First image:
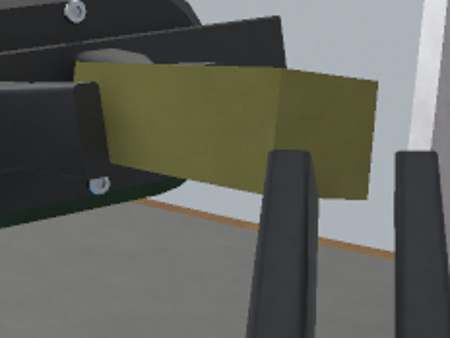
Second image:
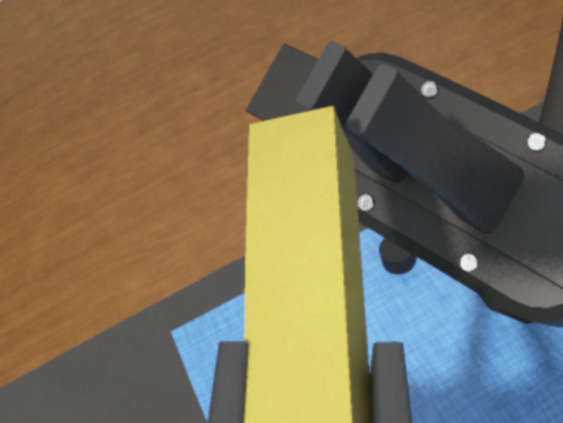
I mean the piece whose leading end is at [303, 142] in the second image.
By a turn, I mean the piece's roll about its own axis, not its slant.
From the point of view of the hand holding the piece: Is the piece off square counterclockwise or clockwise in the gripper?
counterclockwise

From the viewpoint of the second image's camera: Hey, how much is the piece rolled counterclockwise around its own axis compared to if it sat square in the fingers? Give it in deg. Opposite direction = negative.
+14

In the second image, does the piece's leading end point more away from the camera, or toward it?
away

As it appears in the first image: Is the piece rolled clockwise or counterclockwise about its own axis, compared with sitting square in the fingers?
clockwise
